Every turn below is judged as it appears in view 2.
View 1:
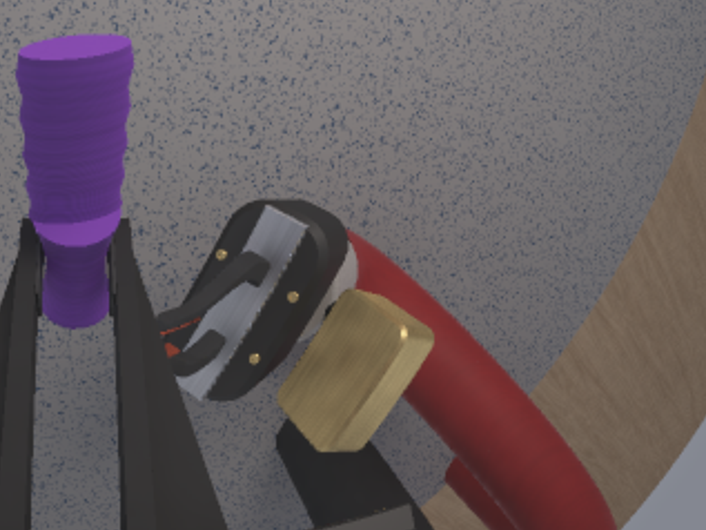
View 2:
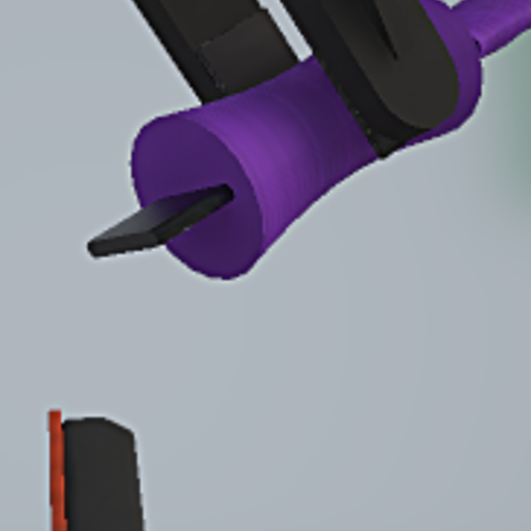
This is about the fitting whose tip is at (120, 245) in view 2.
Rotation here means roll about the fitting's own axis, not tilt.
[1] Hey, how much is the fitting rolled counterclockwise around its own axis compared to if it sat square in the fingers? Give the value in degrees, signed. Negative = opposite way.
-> -11
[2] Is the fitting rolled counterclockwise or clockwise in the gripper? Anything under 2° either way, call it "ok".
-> clockwise
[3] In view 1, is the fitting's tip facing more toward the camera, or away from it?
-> away
